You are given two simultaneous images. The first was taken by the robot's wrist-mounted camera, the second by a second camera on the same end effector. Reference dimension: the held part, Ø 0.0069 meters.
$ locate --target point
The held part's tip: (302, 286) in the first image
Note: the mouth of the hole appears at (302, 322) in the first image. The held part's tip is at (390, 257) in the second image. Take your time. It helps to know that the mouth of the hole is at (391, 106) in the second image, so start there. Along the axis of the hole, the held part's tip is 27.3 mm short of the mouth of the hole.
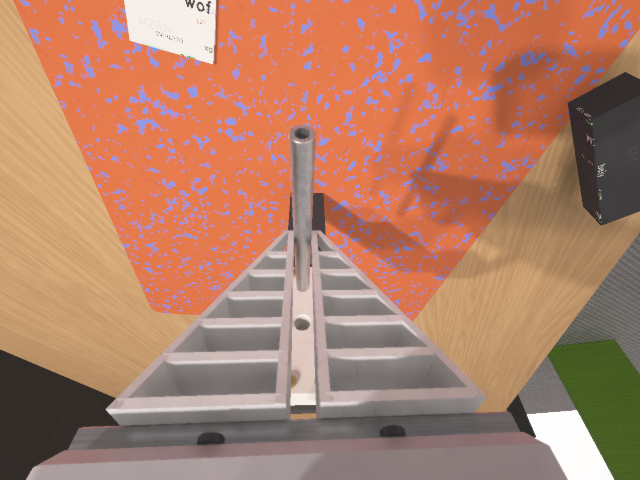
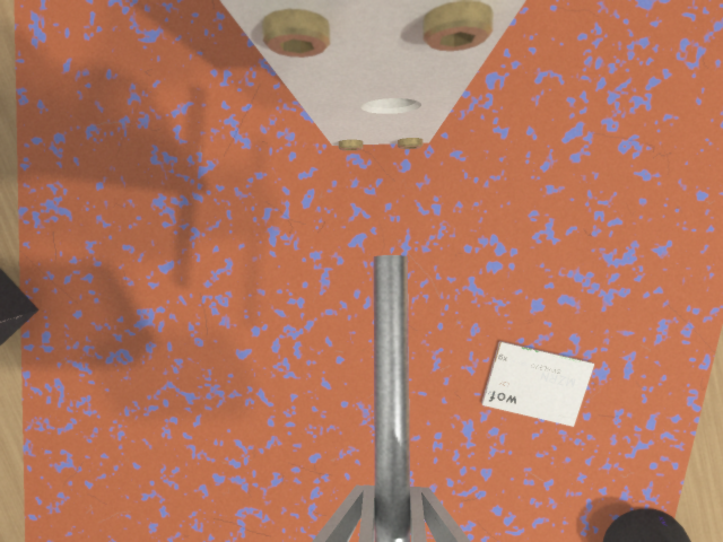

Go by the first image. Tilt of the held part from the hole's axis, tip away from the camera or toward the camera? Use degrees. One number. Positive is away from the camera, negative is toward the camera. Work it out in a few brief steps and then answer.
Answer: If it were straight, the held part would be seen about 35° from end-on
It's seen about 22° from end-on
Its tail end leans 35 - 22 = 13° toward the camera, so its tip points away from the camera
Answer: 13

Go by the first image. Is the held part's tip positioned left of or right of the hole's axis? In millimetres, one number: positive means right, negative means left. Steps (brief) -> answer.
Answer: Tip at (302, 286), hole at (302, 322)
Gap along the axis ≈ 27.3 mm
Pushed straight in, it lands at (302, 312)
Its miss has a component of 0.7 px right
Scale that way ≈ 1.71 px/mm
Offset = 0.7 / 1.71 = 0.4 mm
Answer: 0.4

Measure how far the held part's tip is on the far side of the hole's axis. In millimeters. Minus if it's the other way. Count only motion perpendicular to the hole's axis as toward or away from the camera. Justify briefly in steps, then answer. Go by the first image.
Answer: The first image: tip at (302, 286), hole at (302, 322)
The second image: tip at (390, 257), hole at (391, 106)
Let g be the gap along the axis, d the offset away from the first image's camera, and s the offset to the right in the first image
s ≈ 0.4 mm
In the first image it looks 18.6 mm out along the axis: 0.47 g + 0.88 d = 18.6
In the second image it looks 28.1 mm out along the axis: 0.97 g + 0.23 d = 28.1
Solving: g = 27.4 mm, d = 6.5 mm
Answer: 6.5

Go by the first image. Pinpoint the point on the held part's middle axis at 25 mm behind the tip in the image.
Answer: (302, 265)

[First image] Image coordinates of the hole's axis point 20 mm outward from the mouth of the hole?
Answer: (302, 304)

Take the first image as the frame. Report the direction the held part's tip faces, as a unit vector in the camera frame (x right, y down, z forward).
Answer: [-0.05, 0.51, 0.86]

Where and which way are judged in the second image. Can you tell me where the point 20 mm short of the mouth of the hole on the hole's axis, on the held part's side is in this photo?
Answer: (392, 221)

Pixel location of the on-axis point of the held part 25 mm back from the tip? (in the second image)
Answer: (391, 383)

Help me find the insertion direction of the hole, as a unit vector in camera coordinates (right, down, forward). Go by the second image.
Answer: [-0.02, -0.99, -0.14]

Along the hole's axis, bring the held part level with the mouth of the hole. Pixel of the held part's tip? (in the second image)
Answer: (389, 115)
